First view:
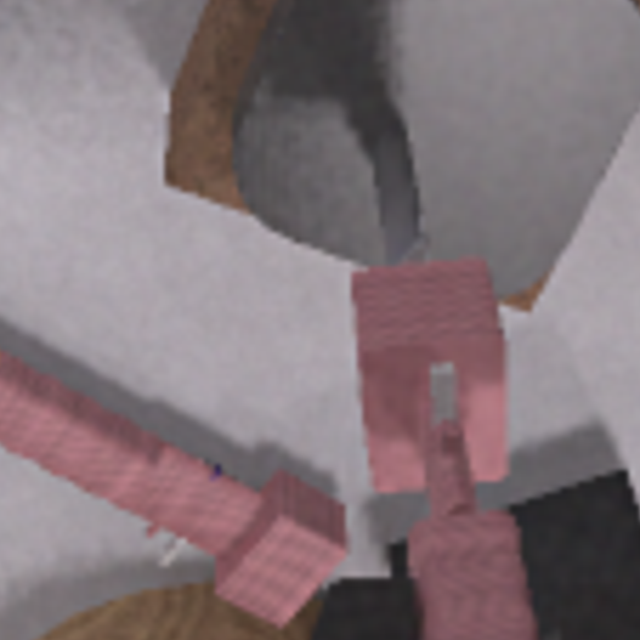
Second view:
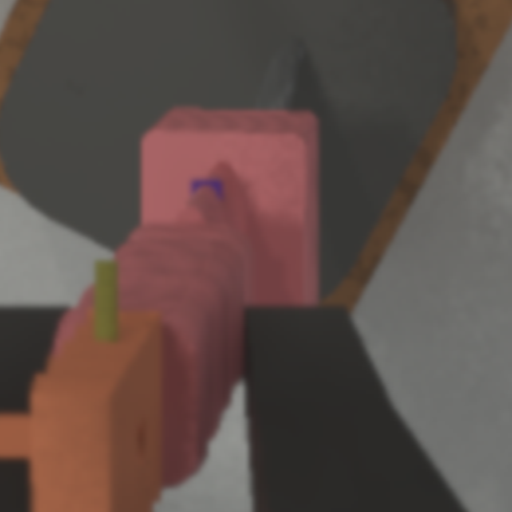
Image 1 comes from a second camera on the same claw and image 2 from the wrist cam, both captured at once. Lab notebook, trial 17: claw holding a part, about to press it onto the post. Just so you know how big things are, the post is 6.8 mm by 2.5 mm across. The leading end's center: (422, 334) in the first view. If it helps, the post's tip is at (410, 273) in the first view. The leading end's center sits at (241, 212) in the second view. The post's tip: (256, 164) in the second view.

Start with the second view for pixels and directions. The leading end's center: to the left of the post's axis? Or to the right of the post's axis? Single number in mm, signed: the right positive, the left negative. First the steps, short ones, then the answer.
Leading end at (241, 212), post at (256, 164)
Gap along the axis ≈ 11.4 mm
Pushed straight on, it lands at (254, 164)
Its miss has a component of 2.4 px to the left
Scale that way ≈ 12.22 px/mm
Offset = 2.4 / 12.22 = 0.2 mm
So: -0.2

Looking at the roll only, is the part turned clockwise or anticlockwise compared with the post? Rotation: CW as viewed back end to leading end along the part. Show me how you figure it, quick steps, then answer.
Across its leading end, its midline runs from (165, 210) to (316, 215)
Matched to the post, that would run from (174, 176) to (308, 248)
So it's rolled about 27° anticlockwise
So: anticlockwise

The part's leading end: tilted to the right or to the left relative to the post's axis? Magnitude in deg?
4° right

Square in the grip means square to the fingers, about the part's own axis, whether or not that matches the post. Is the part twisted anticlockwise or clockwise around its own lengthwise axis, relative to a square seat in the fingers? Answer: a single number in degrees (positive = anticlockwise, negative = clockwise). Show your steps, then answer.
Across its leading end, its midline runs from (165, 210) to (316, 215)
Square in the fingers, that would run from (165, 210) to (316, 215)
So it's rolled about 0°
So: 0

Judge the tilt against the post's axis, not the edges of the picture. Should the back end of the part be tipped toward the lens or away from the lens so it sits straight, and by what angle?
Away from the lens, 8°

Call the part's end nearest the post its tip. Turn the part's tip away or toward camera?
toward
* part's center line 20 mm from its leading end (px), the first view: (450, 491)
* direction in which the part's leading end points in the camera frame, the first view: [-0.16, -0.65, 0.75]
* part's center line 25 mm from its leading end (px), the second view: (195, 288)
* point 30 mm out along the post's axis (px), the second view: (217, 307)
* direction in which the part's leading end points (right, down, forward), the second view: [0.16, -0.08, 0.98]
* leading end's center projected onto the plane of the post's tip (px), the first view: (412, 273)
